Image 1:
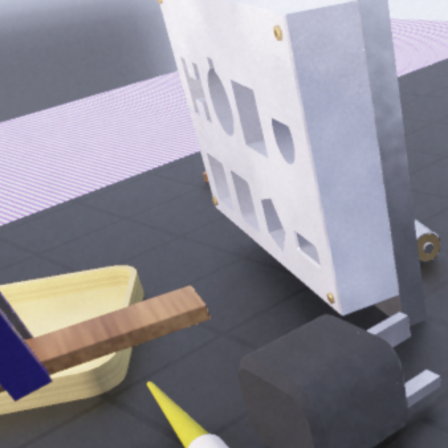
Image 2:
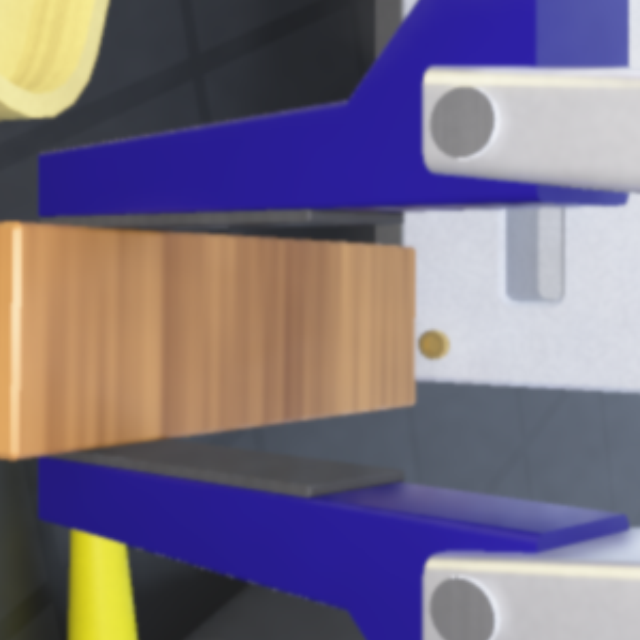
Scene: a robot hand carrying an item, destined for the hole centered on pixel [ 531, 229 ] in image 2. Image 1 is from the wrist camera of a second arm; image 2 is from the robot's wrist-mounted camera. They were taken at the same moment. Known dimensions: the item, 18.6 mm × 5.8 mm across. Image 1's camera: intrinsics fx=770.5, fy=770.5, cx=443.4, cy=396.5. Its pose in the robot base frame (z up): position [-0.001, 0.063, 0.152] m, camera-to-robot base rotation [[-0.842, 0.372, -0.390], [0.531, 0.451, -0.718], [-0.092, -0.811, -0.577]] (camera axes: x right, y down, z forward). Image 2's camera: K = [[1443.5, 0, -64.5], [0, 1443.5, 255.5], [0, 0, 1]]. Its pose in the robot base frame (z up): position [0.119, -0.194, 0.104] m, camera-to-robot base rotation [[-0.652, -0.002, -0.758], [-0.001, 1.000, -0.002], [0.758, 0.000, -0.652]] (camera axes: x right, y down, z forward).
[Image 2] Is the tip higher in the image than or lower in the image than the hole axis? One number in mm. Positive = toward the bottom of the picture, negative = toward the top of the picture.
12.1
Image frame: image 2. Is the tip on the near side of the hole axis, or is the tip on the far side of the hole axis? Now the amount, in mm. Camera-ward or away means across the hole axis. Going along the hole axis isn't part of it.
far side, 1.1 mm
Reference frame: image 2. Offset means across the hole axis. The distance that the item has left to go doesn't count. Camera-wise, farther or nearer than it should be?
Farther
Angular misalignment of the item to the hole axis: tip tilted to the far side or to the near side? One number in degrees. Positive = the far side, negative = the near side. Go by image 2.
-1
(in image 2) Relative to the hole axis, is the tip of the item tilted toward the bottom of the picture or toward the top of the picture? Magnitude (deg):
down, 1°
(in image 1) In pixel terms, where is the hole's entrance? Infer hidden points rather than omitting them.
(306, 249)
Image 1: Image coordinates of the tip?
(200, 301)
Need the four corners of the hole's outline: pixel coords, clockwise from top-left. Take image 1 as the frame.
(293, 231), (316, 248), (320, 267), (298, 250)
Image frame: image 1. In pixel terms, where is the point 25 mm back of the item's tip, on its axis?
(128, 326)
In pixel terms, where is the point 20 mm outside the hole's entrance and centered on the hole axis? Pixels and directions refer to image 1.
(257, 265)
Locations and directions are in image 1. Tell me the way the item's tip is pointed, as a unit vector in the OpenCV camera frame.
[0.85, -0.38, 0.37]
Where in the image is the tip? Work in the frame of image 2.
(393, 325)
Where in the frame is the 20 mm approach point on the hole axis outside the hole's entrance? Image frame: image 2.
(479, 226)
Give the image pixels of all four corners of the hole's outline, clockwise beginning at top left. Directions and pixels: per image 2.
(503, 157), (559, 155), (559, 302), (503, 301)
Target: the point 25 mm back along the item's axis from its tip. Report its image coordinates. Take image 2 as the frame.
(292, 329)
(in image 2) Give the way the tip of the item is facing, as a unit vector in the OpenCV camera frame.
[0.66, 0.02, 0.75]
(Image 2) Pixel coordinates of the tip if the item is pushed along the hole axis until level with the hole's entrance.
(525, 314)
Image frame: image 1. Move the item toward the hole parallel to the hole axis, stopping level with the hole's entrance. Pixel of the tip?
(320, 261)
